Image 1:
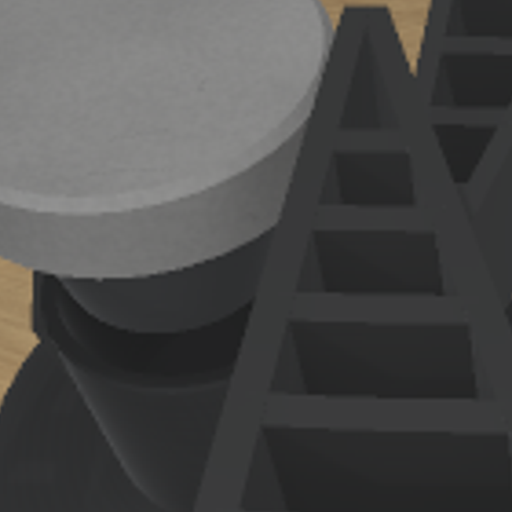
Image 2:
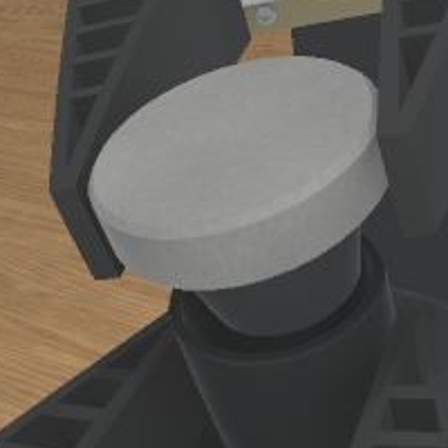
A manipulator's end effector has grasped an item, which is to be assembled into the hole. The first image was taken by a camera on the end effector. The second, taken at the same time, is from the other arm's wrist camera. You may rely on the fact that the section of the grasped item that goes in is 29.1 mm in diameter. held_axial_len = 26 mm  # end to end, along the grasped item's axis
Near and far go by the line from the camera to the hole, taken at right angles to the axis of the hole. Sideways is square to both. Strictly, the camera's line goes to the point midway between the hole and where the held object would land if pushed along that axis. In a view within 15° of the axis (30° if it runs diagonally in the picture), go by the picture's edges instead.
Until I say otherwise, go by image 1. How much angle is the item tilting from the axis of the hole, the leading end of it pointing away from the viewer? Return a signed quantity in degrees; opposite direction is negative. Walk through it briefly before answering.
If it were straight, the item would be seen about 46° from end-on
It's seen about 46° from end-on
Its back end leans 46 - 46 = 0°
=> 0
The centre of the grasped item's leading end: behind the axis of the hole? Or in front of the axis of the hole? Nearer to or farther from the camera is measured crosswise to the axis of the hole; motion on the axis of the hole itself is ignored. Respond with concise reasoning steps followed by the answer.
Image 1: leading end at [171, 251], hole at [191, 263]
Image 2: leading end at [285, 278], hole at [274, 282]
Let g be the gap along the axis, d the offset away from image 1's camera, and s the offset to the right in image 1
s ≈ -1.5 mm
In image 1 it looks 1.9 mm out along the axis: 0.71 g + 0.71 d = 1.9
In image 2 it looks 0.1 mm out along the axis: 0.79 g - 0.6 d - 0.1 s = 0.1
Solving: g = 1.1 mm, d = 1.6 mm
=> behind
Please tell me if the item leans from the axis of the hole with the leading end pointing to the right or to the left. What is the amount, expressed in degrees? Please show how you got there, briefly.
Leading end at [171, 251]
20 mm back along its center line: [131, 104]
If it were straight, that would be at [115, 110]
The difference has a component of 16.9 px to the right
At about 10.33 px/mm, that's 16.9 / 10.33 = 1.6 mm
Its back end leans asin(1.6 / 20) = 5° that way, so its leading end points to the left
=> left, 5°
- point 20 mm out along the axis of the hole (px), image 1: [136, 123]
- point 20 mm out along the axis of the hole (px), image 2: [241, 168]
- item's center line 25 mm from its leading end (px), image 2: [230, 136]
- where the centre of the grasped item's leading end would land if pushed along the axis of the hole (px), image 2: [287, 284]
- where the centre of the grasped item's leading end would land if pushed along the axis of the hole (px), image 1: [174, 258]
